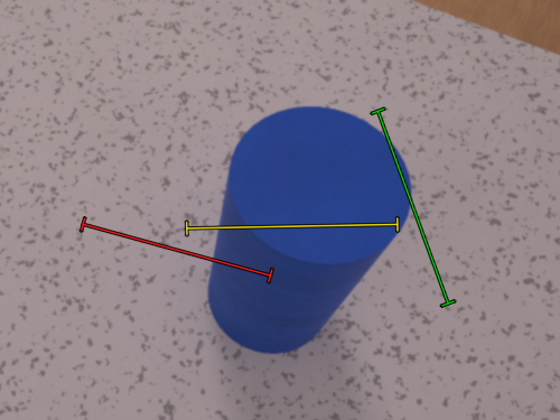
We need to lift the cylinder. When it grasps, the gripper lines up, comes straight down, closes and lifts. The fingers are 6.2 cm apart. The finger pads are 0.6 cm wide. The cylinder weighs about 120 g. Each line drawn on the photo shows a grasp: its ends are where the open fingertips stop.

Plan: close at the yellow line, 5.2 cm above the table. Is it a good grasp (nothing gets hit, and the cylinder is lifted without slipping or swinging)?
Yes
